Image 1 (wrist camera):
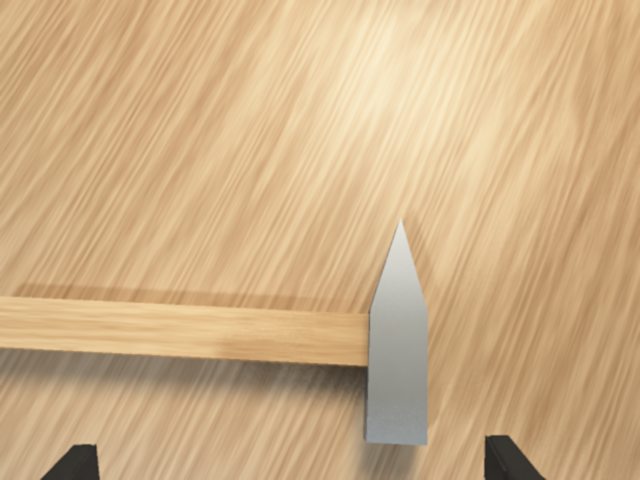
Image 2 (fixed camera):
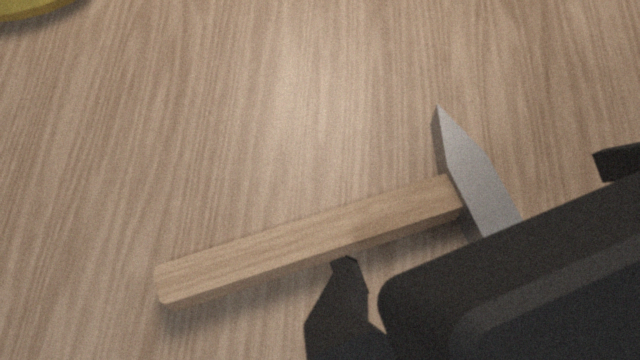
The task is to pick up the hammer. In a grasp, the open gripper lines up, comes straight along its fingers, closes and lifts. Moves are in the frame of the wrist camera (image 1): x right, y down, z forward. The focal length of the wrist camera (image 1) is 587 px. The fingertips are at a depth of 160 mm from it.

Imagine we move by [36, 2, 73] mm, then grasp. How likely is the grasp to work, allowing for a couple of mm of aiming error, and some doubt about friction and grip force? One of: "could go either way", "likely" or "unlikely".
likely

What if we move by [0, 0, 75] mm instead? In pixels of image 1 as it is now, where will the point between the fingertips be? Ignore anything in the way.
[300, 389]
